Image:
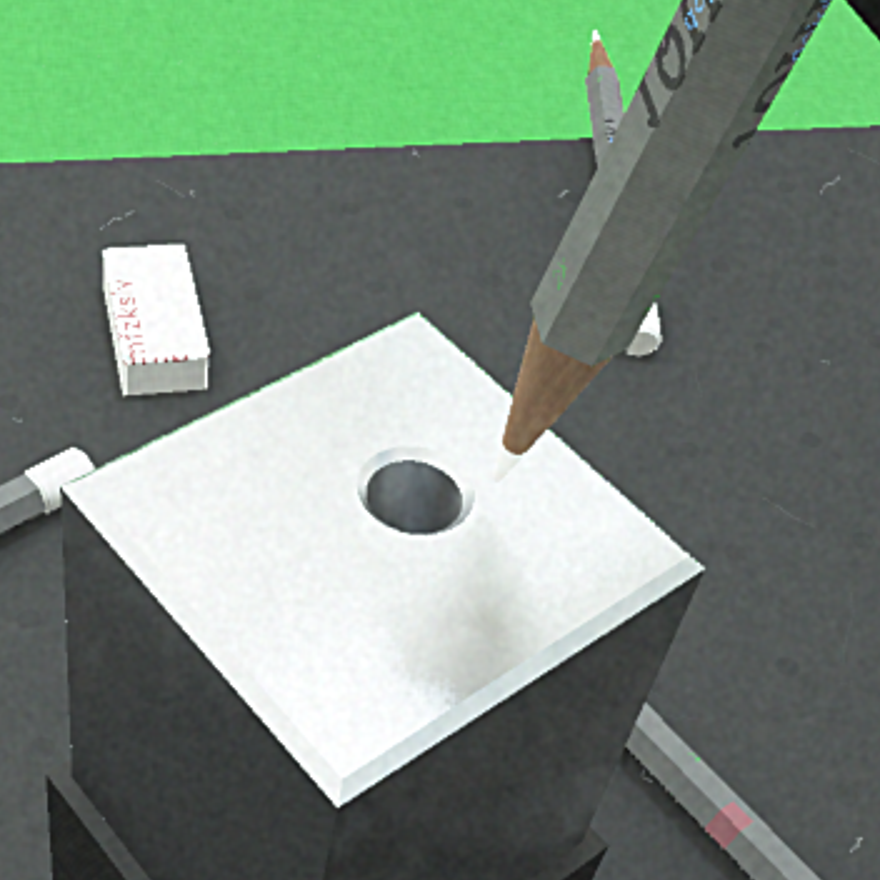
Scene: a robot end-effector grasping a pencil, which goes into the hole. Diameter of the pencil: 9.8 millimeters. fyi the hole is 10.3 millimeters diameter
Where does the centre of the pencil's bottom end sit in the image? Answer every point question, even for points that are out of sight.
[496, 478]
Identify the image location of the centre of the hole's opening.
[415, 489]
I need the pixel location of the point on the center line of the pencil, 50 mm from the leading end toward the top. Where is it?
[704, 95]
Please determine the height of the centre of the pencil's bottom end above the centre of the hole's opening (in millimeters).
4.8 mm
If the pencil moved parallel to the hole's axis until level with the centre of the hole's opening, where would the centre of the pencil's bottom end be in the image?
[488, 508]
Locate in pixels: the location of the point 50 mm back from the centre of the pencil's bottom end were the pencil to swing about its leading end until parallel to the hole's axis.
[611, 55]
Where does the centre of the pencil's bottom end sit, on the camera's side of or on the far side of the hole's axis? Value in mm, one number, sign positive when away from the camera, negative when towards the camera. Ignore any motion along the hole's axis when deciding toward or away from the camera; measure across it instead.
-0.2
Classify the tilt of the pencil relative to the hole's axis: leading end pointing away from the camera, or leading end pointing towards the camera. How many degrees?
Away, 2°
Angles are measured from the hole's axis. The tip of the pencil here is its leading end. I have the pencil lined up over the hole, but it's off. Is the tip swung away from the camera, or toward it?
Away from the camera.
